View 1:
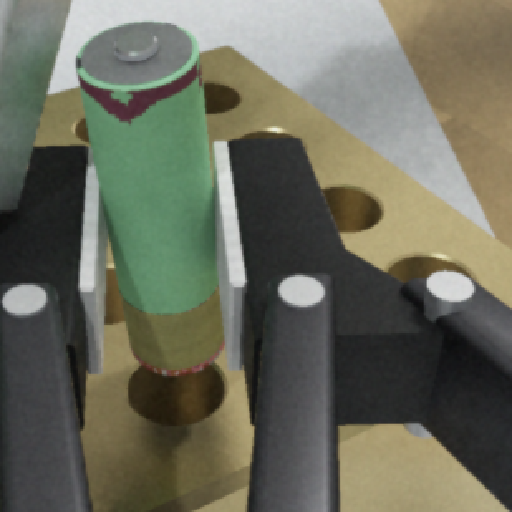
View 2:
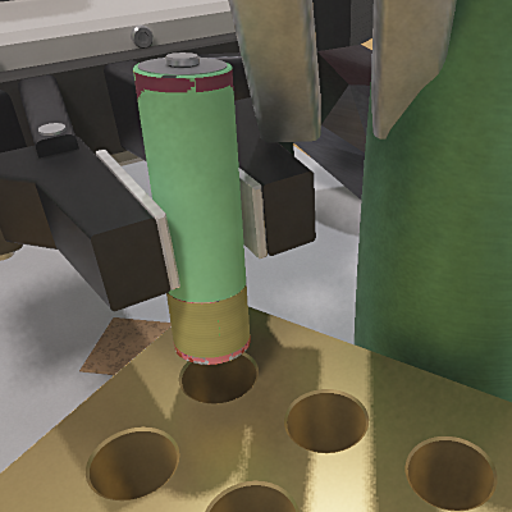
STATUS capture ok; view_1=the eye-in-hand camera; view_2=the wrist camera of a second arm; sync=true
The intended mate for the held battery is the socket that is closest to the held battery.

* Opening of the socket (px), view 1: (175, 386)
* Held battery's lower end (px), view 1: (177, 339)
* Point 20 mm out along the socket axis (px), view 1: (173, 286)
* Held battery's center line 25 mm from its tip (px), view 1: (159, 214)
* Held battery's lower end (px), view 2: (212, 343)
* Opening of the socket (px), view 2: (219, 374)
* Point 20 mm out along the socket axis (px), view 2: (206, 295)
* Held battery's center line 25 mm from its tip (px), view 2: (199, 222)
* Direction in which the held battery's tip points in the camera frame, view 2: [-0.03, 0.83, 0.55]
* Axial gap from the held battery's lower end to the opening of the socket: 0.009 m
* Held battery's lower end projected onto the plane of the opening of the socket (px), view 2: (218, 377)
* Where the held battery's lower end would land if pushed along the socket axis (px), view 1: (178, 382)
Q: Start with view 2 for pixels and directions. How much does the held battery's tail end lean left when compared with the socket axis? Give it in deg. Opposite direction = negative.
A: -3
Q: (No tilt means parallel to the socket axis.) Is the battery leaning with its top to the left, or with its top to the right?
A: Top to the right
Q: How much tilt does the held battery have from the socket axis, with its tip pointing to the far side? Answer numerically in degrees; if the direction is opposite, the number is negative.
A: -7
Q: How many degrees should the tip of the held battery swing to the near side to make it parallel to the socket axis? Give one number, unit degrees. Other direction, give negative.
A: -7
